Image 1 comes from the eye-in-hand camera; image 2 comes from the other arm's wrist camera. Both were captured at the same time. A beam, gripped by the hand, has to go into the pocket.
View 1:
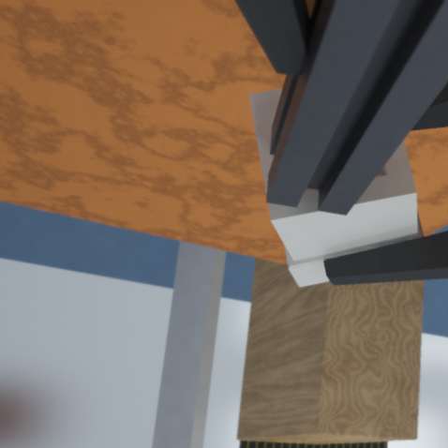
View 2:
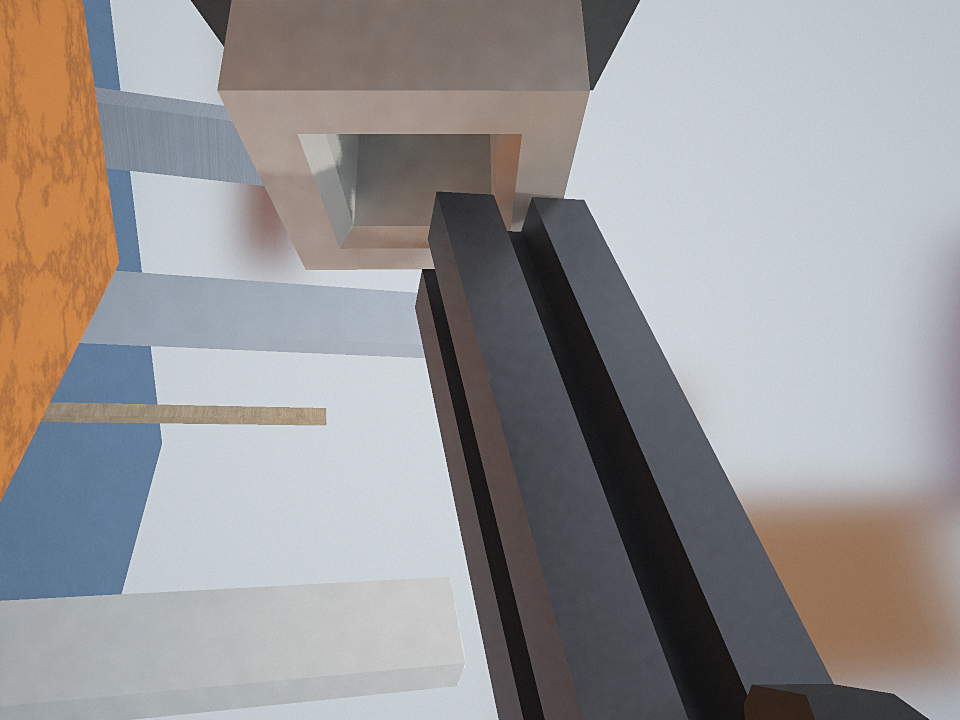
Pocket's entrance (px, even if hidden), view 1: (331, 142)
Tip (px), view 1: (309, 171)
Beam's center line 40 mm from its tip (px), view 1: (365, 55)
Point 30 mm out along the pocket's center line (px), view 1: (301, 31)
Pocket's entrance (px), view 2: (418, 199)
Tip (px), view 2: (495, 256)
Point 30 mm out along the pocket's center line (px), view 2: (412, 510)
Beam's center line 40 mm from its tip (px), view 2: (632, 659)
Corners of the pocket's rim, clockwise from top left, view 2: (323, 147), (499, 147), (493, 239), (352, 240)
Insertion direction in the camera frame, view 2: [-0.02, -0.94, 0.35]
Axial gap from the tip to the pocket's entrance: 4 mm
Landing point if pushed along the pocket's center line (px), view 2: (494, 226)
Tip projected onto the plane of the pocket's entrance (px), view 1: (312, 181)

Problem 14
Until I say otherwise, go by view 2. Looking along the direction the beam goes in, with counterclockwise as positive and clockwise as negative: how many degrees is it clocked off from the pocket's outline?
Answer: -13°

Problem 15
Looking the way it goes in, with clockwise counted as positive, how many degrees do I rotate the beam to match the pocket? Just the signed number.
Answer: -13

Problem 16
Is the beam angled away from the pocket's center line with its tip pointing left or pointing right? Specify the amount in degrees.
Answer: Left, 10 degrees

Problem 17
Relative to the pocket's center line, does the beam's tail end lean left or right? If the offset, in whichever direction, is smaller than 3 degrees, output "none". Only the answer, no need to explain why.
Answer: Right

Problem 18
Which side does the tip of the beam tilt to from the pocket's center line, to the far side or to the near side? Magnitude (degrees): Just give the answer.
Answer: Far side, 19 degrees

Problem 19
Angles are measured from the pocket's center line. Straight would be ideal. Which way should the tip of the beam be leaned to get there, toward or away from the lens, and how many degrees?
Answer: Toward the lens, 19°

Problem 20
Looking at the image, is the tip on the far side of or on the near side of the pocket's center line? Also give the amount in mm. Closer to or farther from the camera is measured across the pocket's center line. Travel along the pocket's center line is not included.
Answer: Far side, 5 mm

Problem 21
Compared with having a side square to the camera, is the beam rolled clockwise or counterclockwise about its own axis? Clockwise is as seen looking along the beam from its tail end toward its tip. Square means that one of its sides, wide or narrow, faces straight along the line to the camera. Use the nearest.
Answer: Clockwise

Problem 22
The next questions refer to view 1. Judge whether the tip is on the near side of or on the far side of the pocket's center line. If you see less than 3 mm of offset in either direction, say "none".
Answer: Near side
